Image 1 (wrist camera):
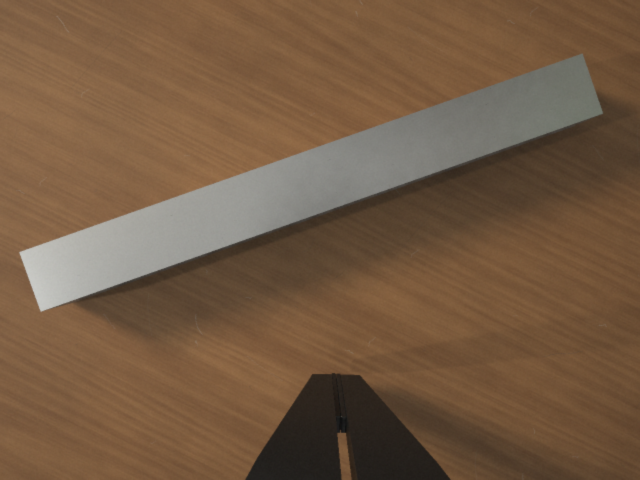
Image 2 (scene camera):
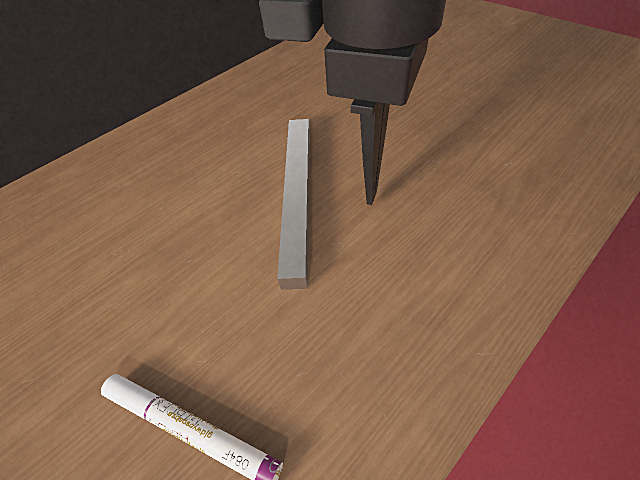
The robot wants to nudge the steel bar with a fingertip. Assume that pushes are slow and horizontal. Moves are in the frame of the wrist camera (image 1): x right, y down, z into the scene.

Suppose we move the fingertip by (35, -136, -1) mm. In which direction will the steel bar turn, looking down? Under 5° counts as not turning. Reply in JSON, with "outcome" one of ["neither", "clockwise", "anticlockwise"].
{"outcome": "anticlockwise"}
